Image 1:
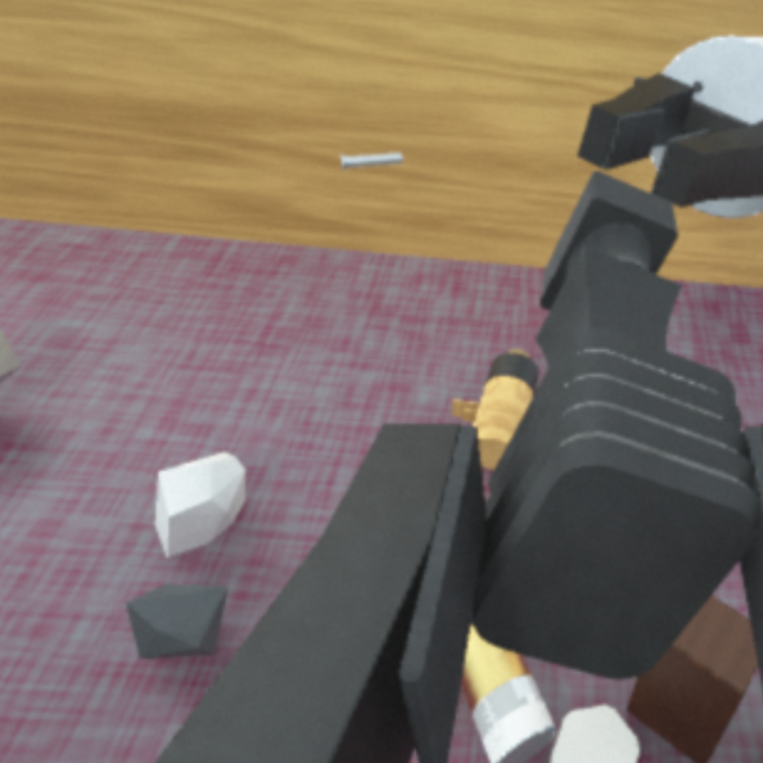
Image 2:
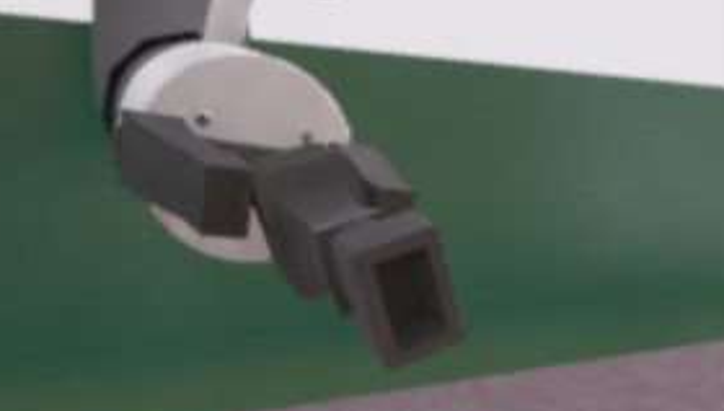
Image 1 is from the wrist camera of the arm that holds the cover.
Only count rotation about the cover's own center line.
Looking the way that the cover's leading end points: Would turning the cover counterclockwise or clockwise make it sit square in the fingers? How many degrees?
counterclockwise, 25°
